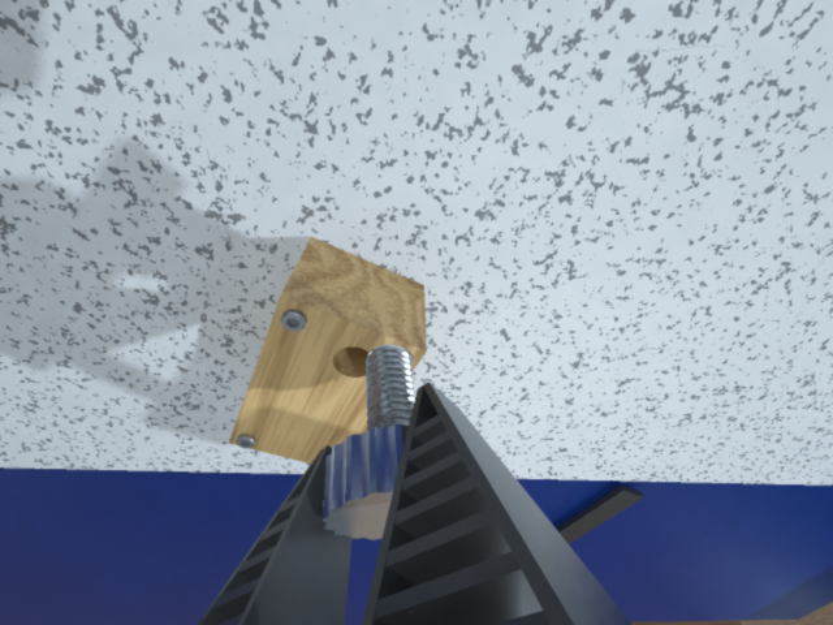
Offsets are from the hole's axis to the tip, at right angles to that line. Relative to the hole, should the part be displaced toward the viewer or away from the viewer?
Away from the viewer
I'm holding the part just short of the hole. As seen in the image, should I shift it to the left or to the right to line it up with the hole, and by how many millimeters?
To the left, 9.2 mm
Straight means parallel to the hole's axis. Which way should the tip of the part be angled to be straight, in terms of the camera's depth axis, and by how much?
Away from the camera, 8°
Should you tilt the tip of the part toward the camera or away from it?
away
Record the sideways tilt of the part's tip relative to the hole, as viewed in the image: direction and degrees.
Left, 7°
